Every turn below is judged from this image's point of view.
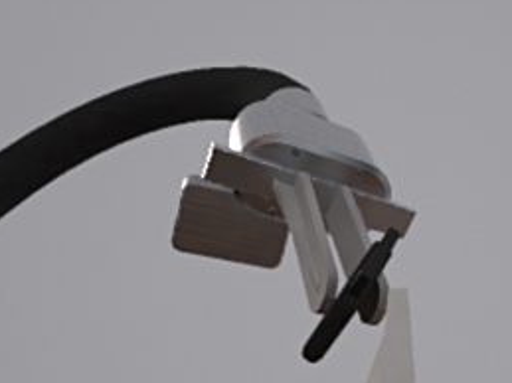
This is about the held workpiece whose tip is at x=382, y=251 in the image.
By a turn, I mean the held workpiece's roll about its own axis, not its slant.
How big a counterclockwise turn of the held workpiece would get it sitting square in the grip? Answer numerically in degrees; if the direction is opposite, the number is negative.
+28.5
